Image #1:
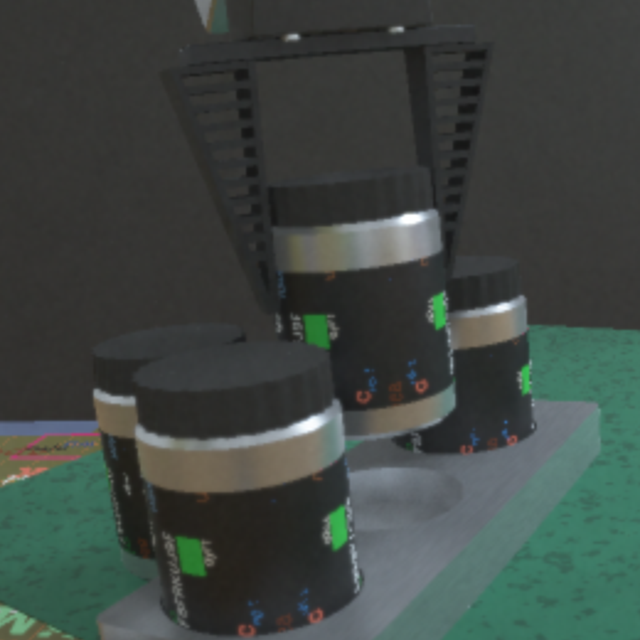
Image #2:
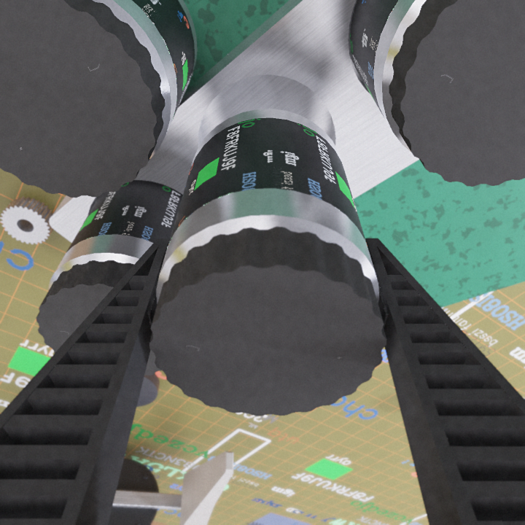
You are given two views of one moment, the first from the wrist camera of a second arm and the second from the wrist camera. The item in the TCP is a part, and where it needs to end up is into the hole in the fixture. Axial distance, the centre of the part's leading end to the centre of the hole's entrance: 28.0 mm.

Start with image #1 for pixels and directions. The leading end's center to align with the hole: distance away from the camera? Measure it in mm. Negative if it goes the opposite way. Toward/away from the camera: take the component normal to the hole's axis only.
0
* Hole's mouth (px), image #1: [379, 496]
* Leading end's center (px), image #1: [371, 415]
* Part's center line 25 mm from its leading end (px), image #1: [363, 338]
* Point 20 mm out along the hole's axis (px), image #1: [373, 438]
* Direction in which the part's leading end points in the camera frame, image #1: [0.10, 0.98, 0.18]
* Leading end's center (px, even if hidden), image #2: [267, 182]
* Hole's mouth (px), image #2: [266, 146]
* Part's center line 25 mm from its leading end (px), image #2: [267, 221]
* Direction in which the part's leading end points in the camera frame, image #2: [0.01, -0.64, 0.77]
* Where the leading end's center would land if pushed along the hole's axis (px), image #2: [266, 148]
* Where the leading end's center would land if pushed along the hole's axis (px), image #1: [380, 497]
